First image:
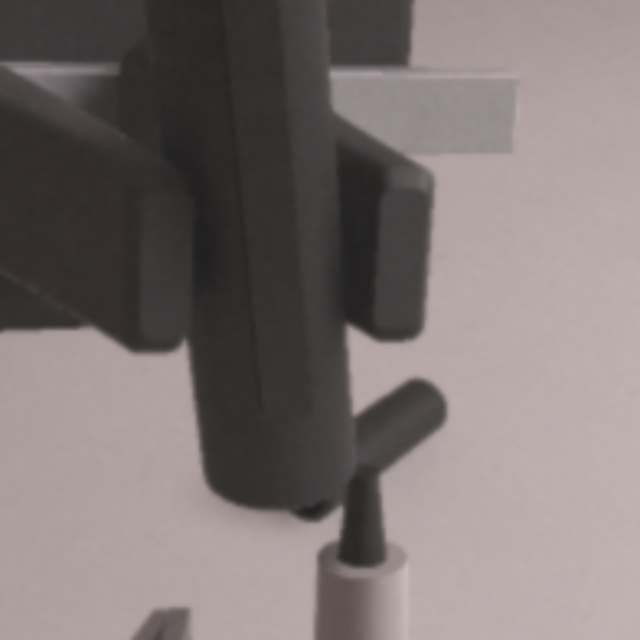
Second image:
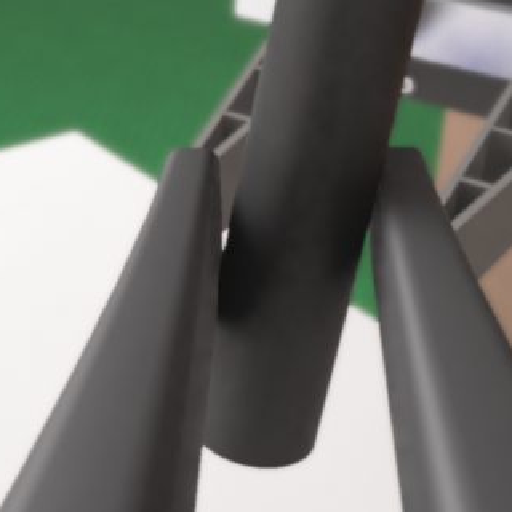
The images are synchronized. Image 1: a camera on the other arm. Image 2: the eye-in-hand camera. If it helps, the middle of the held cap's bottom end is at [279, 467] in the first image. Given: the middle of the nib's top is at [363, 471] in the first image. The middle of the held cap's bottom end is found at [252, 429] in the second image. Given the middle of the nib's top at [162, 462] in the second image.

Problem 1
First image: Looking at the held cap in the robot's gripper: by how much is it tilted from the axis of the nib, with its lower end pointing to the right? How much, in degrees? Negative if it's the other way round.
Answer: +4
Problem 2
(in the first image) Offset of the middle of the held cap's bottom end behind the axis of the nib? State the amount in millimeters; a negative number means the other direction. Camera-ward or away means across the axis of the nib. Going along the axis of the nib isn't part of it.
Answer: -6.1
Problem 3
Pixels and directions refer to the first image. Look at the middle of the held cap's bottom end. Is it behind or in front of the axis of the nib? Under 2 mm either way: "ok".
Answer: In front
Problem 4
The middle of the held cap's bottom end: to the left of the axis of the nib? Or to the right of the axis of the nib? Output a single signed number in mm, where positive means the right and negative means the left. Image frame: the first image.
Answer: -8.2
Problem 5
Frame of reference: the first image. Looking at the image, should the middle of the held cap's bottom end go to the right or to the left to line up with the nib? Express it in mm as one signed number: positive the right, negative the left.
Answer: +8.2
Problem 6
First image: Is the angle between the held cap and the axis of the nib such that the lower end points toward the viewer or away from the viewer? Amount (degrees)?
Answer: Away, 10°
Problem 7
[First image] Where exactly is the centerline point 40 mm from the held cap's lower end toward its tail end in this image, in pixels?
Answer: [242, 75]
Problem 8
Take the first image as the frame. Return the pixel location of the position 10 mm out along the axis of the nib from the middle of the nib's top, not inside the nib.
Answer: [364, 377]
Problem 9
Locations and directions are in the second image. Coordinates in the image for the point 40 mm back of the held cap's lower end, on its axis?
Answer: [327, 96]
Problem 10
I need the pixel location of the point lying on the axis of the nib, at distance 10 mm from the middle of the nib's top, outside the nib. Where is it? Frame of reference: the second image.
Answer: [164, 391]
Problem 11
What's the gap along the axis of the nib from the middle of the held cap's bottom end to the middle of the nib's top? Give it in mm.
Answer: 3.2 mm
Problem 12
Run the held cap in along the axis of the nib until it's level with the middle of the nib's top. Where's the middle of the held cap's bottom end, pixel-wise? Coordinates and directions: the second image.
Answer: [250, 451]
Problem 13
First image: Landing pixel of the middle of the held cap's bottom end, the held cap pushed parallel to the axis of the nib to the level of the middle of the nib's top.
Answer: [280, 497]
